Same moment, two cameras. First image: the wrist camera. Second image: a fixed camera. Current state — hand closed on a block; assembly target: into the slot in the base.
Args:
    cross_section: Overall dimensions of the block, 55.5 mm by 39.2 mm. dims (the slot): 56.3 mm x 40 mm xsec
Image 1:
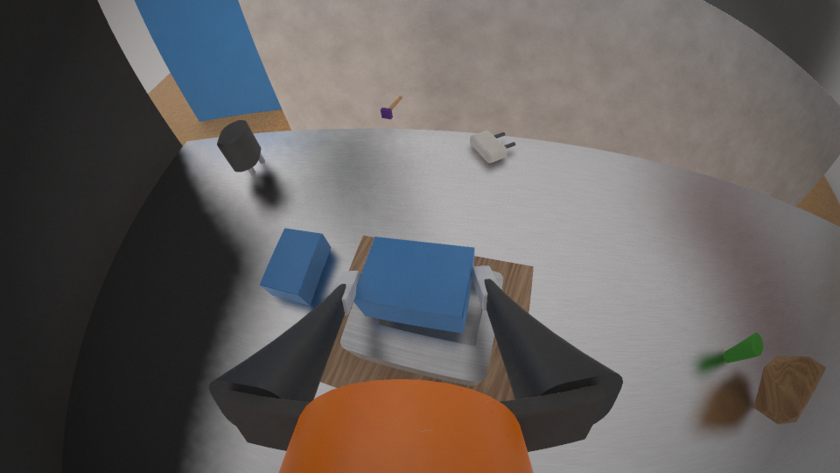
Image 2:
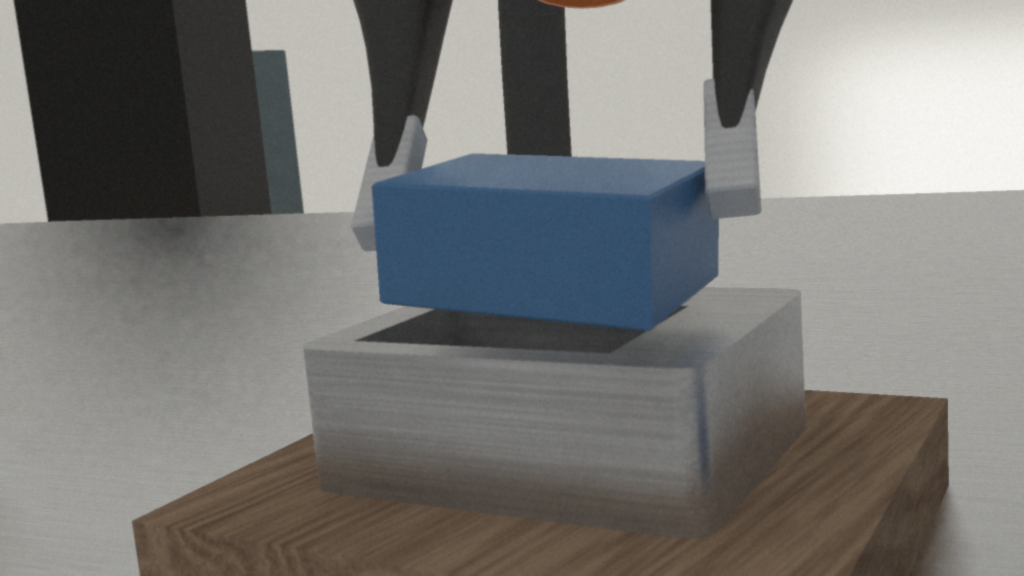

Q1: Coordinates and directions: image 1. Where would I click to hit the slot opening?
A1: (434, 303)

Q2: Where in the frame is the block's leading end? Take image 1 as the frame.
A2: (420, 293)

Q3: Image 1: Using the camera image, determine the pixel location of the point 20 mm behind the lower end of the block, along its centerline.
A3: (415, 276)

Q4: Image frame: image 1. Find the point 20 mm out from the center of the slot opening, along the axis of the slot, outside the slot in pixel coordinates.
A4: (432, 290)

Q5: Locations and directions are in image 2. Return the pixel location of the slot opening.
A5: (523, 323)

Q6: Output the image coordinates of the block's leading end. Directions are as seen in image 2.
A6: (552, 291)

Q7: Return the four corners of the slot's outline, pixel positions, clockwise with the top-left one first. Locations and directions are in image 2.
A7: (353, 341), (457, 300), (689, 305), (610, 353)

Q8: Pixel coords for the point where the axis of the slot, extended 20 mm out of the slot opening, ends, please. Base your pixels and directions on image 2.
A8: (515, 225)

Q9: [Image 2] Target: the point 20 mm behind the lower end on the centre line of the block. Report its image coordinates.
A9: (549, 191)

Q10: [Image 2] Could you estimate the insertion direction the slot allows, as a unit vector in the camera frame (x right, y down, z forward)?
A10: [0.08, 0.98, 0.18]

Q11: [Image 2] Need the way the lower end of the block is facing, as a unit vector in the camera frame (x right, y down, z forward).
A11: [0.04, 0.97, 0.26]

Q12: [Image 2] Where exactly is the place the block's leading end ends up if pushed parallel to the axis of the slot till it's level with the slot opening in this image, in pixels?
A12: (555, 326)

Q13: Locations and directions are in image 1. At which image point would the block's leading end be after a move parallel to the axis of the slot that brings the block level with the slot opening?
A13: (421, 297)

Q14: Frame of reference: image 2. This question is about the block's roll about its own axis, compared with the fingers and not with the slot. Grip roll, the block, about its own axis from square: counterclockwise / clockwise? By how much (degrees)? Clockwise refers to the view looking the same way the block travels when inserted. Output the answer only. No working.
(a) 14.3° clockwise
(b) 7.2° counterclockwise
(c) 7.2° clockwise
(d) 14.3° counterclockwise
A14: a

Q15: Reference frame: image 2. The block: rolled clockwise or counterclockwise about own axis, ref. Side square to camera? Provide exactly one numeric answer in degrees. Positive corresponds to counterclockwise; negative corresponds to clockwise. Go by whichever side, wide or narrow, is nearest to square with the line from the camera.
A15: -25.1

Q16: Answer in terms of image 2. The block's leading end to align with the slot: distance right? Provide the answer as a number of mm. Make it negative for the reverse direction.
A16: -6

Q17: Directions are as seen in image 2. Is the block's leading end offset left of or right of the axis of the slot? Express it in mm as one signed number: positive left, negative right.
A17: -6

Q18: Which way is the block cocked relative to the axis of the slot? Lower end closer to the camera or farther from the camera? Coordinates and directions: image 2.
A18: farther

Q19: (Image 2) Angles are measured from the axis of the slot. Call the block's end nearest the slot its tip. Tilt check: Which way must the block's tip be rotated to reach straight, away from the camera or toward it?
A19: The tip must be rotated 4.5° toward the camera.

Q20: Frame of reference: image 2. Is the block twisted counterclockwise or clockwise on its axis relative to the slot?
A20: counterclockwise

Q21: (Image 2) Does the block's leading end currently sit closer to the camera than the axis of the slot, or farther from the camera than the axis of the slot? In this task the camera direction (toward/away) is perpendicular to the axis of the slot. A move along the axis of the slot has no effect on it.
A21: closer

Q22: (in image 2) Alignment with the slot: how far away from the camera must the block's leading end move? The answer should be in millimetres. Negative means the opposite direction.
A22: 5

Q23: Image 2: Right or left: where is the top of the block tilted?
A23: right

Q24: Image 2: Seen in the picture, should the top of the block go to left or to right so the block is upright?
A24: left

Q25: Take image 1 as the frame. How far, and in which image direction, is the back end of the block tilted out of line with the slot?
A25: 2.9° to the left

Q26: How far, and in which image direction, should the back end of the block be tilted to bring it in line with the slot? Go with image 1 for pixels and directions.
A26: 2.9° to the right
